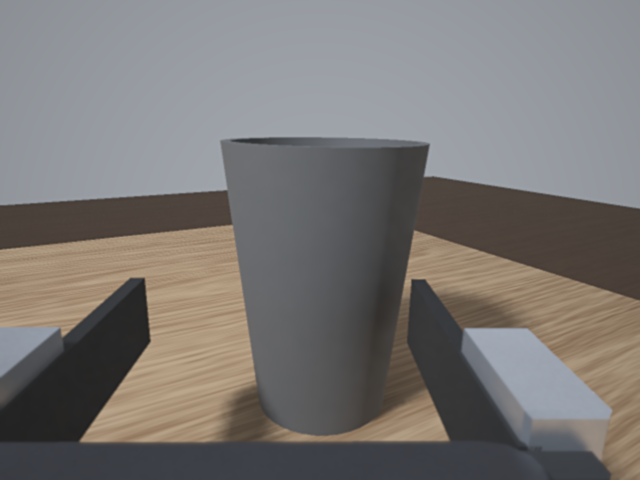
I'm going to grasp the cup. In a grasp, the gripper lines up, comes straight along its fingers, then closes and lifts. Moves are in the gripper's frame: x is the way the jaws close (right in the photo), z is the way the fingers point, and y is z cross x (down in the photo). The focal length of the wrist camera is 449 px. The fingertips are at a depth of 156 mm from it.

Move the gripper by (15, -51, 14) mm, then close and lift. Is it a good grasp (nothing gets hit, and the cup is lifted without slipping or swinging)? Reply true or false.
true

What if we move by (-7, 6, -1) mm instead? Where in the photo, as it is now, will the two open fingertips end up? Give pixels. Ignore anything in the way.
(127, 327) and (386, 327)

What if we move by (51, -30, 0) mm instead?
(297, 226) and (566, 228)
